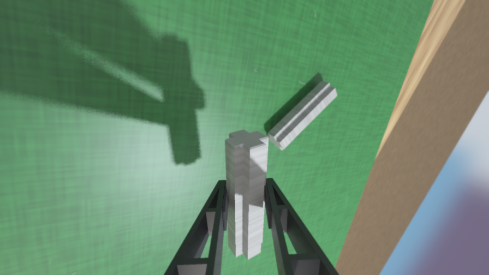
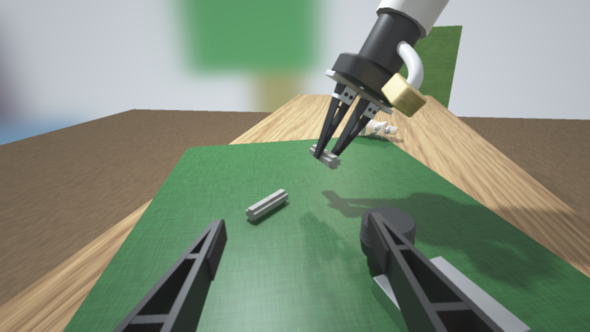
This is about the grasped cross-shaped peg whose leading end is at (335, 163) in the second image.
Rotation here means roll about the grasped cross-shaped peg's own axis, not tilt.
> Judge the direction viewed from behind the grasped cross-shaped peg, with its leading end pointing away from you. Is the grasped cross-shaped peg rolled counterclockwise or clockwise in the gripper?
Clockwise

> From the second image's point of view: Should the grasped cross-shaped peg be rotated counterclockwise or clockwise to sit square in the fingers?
Clockwise

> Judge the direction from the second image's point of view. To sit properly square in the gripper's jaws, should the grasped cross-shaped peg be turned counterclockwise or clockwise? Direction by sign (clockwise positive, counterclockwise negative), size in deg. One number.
31.2

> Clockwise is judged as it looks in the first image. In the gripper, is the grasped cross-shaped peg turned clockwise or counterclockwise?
Counterclockwise
